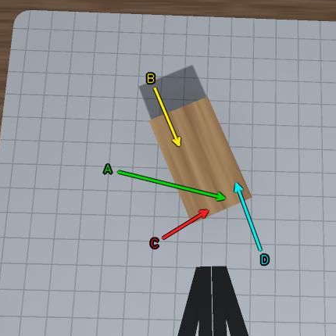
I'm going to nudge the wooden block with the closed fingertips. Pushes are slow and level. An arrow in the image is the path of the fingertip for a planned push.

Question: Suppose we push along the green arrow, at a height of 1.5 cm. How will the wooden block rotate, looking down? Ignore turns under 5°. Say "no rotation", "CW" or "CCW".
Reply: CCW
